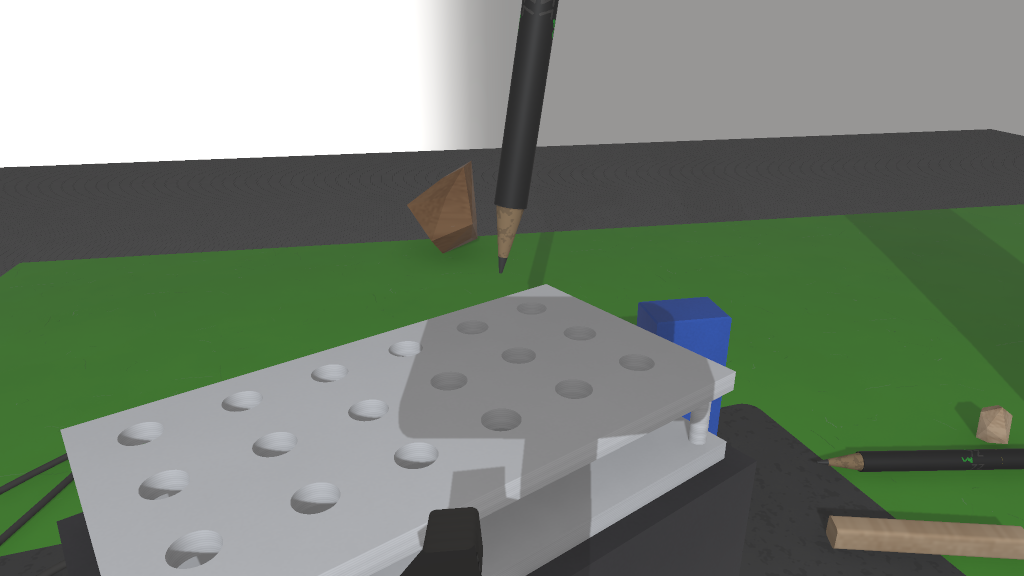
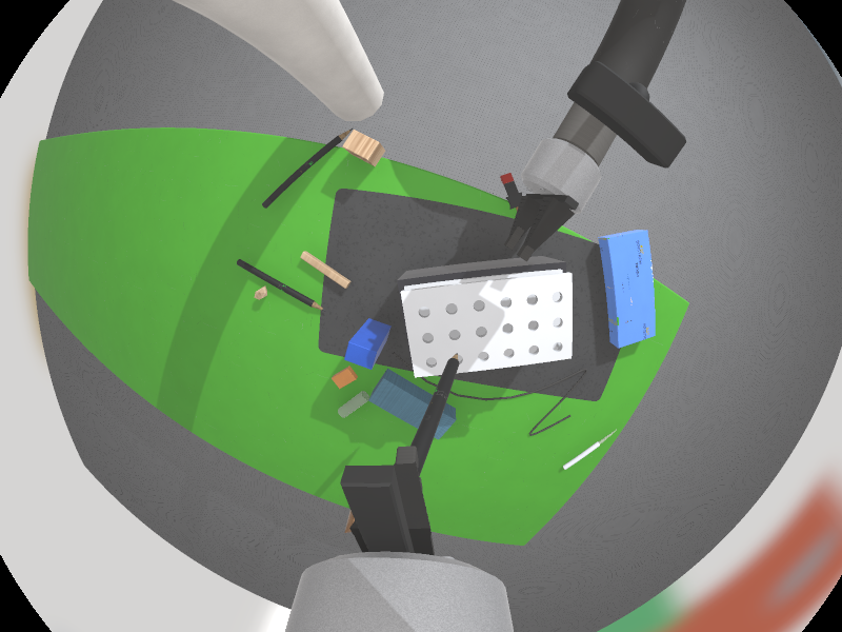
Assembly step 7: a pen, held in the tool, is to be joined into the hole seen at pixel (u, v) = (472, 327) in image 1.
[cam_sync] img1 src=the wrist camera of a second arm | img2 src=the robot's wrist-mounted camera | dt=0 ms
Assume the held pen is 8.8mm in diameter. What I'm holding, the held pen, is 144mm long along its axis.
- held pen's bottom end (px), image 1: (500, 273)
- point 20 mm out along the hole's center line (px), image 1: (470, 264)
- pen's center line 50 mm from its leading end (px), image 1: (528, 81)
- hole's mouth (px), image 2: (457, 359)
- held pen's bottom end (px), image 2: (457, 353)
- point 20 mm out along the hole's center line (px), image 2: (458, 369)
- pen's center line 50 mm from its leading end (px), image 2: (445, 384)
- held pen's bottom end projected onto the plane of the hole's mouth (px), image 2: (456, 343)
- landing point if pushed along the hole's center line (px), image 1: (501, 346)
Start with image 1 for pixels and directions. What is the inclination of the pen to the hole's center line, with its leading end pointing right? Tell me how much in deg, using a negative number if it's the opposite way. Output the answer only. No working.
-8.9
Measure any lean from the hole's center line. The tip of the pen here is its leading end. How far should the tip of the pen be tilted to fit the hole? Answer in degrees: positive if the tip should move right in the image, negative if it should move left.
+8.9°
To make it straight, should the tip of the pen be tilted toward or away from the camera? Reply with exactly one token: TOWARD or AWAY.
AWAY
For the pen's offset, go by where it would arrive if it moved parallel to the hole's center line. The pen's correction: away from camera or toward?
Away from the camera.
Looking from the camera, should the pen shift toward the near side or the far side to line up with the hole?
Far side
